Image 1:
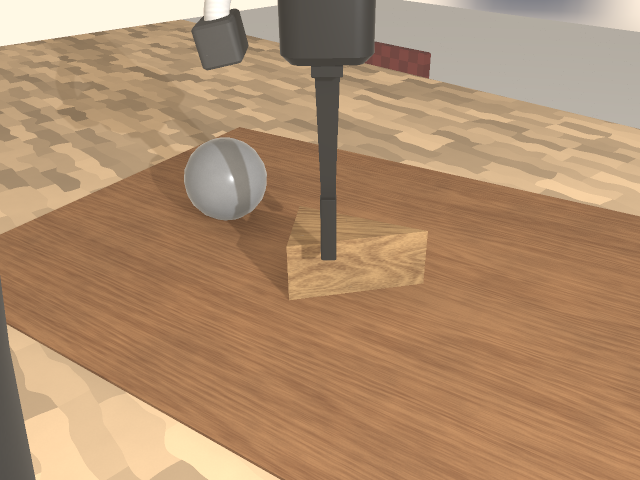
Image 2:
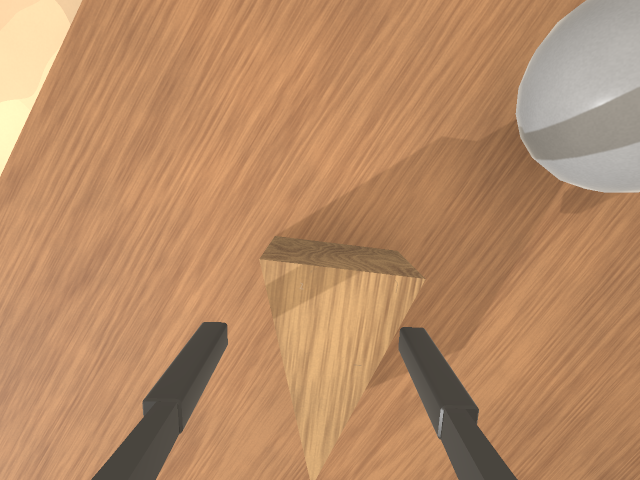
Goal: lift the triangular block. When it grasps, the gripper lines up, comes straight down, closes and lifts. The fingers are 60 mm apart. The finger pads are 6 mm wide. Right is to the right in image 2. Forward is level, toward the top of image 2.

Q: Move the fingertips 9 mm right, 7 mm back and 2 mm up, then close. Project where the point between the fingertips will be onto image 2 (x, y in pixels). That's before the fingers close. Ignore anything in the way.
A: [338, 356]

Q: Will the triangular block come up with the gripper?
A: No
